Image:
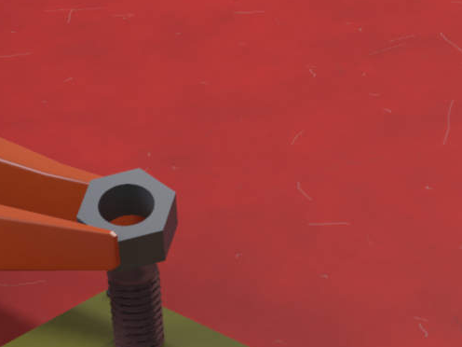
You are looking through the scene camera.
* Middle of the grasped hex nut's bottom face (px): (129, 235)
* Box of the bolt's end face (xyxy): [108, 257, 156, 281]
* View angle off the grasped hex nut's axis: 42 deg

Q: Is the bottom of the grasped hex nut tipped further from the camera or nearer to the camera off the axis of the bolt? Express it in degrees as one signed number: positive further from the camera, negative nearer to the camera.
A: +20
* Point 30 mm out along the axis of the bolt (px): (126, 197)
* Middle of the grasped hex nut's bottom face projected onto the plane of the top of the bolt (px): (132, 269)
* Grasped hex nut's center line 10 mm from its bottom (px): (127, 217)
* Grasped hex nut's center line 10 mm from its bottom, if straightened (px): (127, 211)

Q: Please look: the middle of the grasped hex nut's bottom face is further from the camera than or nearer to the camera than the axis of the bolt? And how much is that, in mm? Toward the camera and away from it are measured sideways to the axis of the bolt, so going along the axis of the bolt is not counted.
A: 0.1 mm further
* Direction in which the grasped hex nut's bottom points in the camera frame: [0.12, 0.62, 0.78]
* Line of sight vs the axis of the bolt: 60 deg
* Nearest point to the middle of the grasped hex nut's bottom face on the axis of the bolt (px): (129, 236)
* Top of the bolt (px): (132, 269)
